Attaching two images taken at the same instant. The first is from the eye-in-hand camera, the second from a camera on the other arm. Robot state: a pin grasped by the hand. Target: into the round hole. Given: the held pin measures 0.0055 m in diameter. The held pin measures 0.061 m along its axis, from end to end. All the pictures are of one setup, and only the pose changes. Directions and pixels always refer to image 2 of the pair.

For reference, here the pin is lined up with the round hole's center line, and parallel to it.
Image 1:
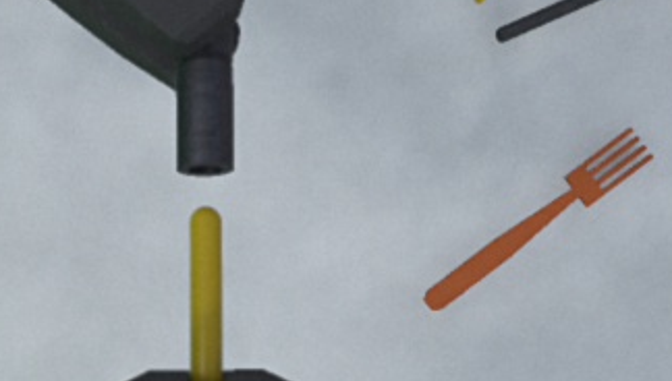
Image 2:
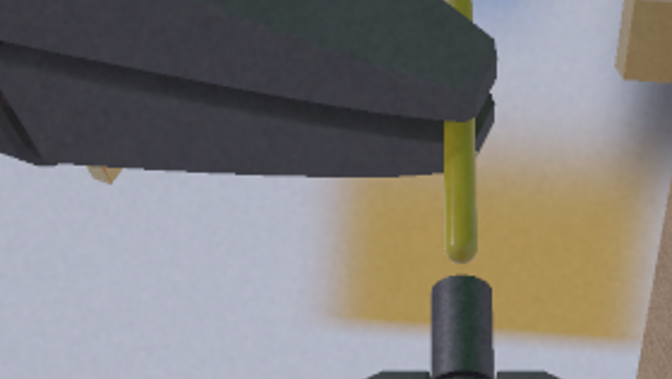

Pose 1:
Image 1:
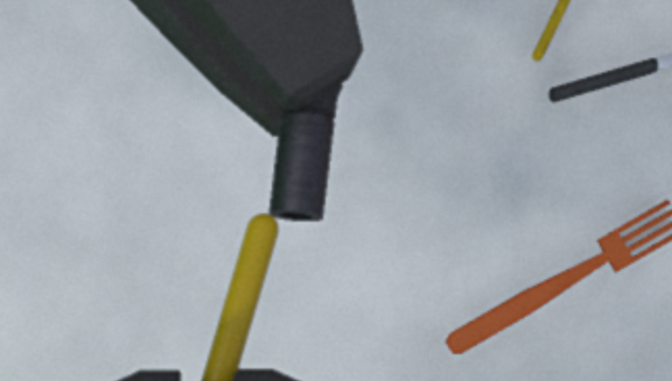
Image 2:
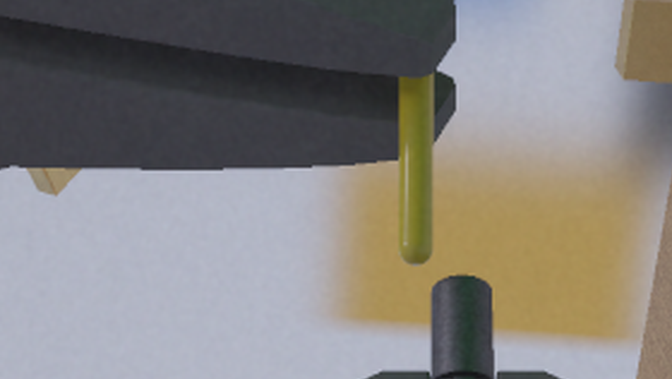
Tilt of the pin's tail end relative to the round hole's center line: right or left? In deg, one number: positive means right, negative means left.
-0.4
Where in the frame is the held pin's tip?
(415, 263)

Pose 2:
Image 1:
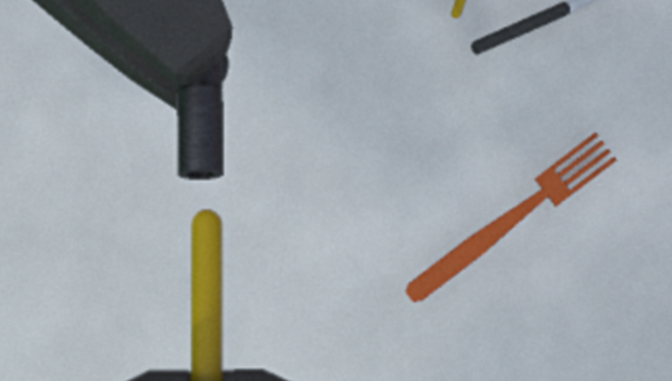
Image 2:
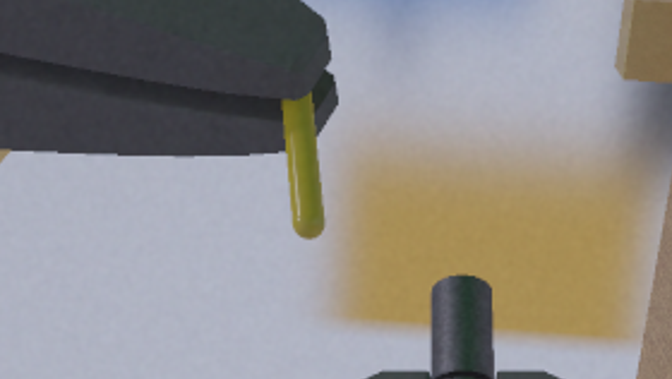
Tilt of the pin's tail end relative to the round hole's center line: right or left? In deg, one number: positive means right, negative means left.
-8.5
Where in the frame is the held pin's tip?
(309, 236)
